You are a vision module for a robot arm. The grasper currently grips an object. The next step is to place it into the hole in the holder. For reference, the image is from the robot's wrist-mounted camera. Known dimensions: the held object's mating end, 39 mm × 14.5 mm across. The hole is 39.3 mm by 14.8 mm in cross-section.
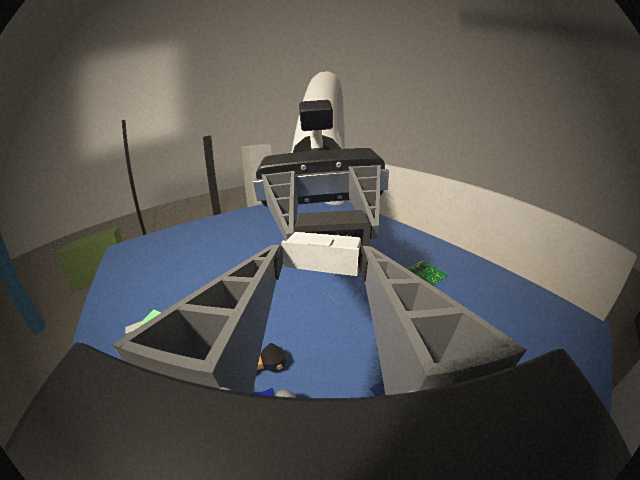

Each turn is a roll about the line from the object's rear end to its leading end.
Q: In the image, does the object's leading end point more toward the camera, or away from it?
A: away
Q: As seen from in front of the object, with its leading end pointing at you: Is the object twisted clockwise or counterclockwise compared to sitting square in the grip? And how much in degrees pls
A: 2° clockwise
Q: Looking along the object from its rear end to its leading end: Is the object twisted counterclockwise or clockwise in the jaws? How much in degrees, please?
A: 2° counterclockwise
